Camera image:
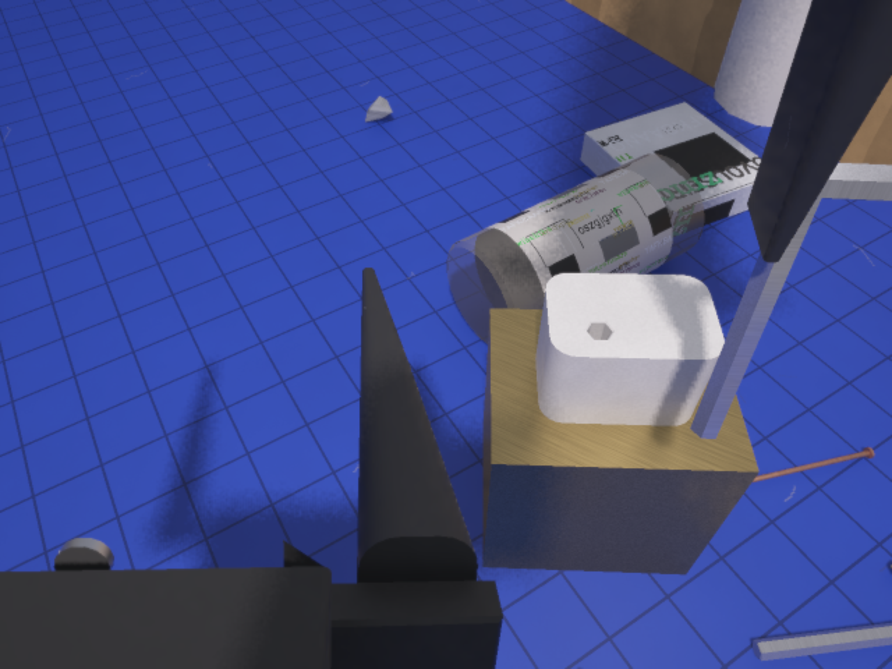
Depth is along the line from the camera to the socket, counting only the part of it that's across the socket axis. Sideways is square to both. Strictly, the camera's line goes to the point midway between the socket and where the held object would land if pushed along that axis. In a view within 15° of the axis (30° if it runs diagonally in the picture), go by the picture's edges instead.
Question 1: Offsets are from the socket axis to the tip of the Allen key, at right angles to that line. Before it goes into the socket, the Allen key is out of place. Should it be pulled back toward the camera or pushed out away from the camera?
Pushed out
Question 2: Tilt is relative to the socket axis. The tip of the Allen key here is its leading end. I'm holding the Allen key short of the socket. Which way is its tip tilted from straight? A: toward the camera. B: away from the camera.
A
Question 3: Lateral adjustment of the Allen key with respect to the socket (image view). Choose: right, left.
Left
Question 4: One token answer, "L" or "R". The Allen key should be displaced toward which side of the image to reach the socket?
L
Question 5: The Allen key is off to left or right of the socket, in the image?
Right
